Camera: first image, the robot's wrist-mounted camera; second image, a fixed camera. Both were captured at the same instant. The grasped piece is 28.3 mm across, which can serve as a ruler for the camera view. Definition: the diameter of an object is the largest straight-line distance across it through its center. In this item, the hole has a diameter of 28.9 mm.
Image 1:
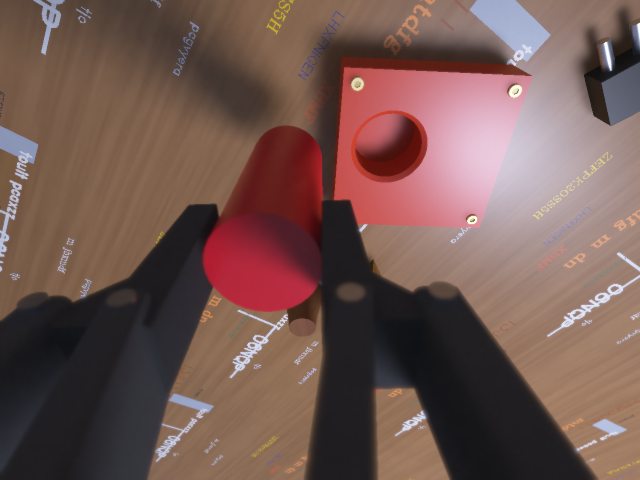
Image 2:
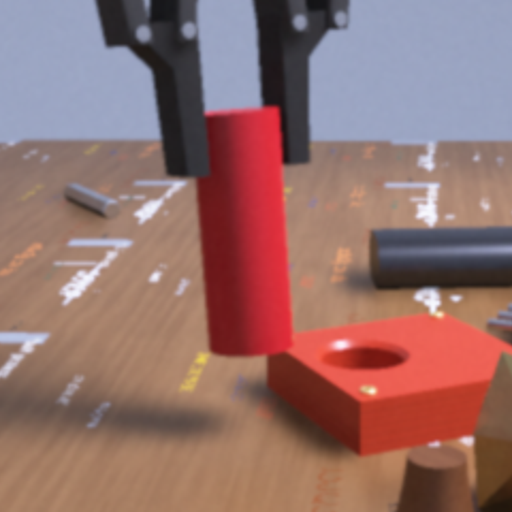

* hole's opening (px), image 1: (389, 148)
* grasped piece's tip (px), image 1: (287, 160)
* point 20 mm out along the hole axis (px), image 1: (396, 169)
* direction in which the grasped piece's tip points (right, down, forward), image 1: [0.00, -0.50, 0.86]
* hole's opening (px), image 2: (362, 354)
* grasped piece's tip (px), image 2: (251, 346)
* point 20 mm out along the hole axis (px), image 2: (363, 299)
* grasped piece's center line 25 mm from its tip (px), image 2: (245, 272)
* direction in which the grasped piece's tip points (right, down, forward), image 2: [0.08, 0.97, 0.22]
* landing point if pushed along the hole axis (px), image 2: (251, 374)
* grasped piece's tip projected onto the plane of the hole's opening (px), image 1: (289, 150)
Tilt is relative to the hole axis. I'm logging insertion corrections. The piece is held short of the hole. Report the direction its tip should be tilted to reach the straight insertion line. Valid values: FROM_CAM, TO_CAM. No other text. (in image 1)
TO_CAM
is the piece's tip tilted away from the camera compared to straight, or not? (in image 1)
yes
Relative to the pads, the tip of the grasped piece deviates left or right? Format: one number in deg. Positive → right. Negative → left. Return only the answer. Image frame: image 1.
0
